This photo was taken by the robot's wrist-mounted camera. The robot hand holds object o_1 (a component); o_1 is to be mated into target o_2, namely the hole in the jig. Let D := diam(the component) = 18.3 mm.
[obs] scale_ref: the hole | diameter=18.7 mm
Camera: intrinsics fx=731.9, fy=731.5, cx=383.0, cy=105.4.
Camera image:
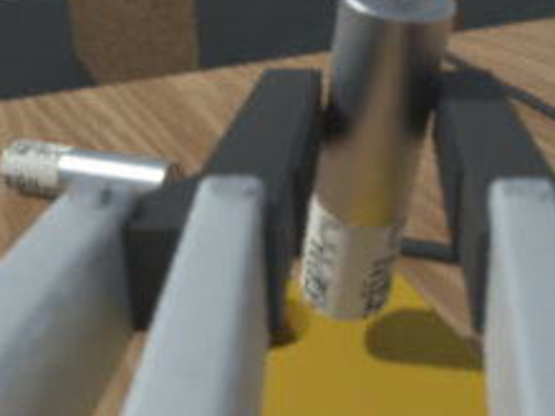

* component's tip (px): (345, 287)
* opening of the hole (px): (269, 321)
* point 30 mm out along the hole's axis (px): (263, 196)
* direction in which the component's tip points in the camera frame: [-0.16, 0.84, 0.52]
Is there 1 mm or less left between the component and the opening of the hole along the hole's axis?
no
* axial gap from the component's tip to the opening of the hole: 11.5 mm
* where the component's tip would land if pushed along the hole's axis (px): (346, 334)
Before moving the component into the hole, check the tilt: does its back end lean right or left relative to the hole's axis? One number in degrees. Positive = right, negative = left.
7
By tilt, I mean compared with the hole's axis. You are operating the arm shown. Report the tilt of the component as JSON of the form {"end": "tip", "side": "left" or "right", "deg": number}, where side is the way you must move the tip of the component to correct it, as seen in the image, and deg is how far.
{"end": "tip", "side": "right", "deg": 7}
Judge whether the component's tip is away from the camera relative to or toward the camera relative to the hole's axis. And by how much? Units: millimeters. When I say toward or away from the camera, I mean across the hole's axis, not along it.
toward, 6.0 mm
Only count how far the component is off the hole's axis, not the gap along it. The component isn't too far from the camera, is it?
No, it isn't.
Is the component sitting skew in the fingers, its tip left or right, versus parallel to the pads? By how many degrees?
left, 8°
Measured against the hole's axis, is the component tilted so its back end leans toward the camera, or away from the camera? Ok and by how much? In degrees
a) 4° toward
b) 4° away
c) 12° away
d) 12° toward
d
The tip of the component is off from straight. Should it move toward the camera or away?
toward
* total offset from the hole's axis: 17.1 mm
